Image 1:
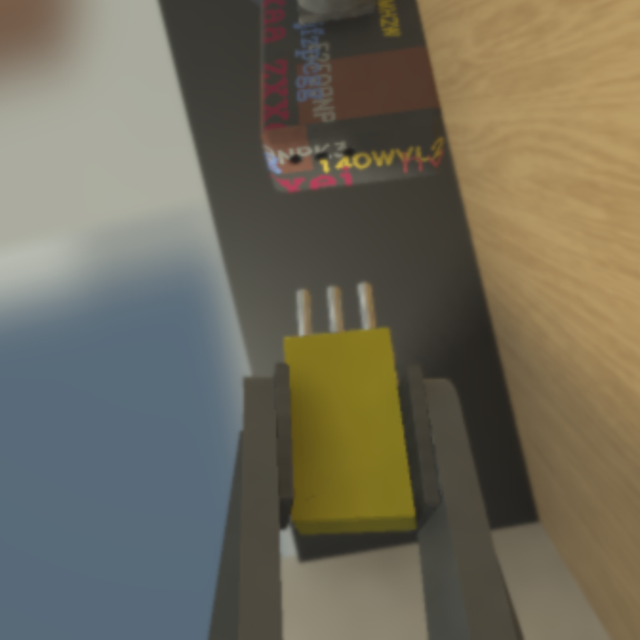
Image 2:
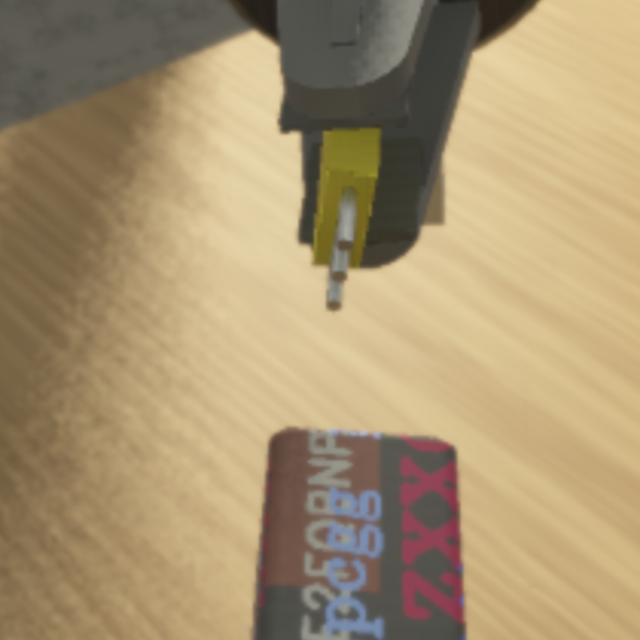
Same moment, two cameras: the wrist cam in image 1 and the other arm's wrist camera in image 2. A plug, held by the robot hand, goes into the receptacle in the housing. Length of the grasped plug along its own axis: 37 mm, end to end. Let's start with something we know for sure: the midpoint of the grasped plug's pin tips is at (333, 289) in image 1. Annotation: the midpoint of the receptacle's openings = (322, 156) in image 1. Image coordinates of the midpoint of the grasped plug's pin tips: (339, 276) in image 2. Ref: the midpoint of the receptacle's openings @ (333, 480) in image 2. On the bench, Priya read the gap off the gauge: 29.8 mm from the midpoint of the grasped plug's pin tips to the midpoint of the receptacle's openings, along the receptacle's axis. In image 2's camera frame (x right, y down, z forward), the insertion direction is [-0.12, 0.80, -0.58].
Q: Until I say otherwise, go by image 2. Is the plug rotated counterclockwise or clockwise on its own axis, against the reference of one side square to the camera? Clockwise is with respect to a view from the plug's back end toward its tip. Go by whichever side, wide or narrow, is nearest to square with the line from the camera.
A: Counterclockwise

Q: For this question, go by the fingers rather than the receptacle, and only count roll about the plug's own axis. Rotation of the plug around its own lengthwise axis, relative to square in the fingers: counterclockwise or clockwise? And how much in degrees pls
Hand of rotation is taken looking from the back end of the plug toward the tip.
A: Counterclockwise, 13 degrees

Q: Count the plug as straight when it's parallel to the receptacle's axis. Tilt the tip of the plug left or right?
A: Right

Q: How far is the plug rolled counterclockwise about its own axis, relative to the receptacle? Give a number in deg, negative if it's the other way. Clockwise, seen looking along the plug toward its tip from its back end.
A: 2

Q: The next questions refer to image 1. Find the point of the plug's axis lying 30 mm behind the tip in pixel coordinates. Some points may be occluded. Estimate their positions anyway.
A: (350, 473)

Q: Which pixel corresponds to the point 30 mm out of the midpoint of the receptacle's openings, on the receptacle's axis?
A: (332, 289)

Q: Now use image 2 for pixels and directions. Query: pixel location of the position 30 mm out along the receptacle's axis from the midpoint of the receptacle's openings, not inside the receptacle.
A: (338, 274)

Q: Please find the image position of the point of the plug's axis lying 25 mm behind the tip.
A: (349, 141)

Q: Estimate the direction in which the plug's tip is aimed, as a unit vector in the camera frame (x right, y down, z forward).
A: [-0.16, 0.79, -0.59]

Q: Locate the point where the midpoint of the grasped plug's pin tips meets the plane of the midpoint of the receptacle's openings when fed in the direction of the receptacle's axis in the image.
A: (335, 481)

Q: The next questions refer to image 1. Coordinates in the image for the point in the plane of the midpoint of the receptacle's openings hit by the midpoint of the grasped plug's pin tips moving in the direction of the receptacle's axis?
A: (323, 157)
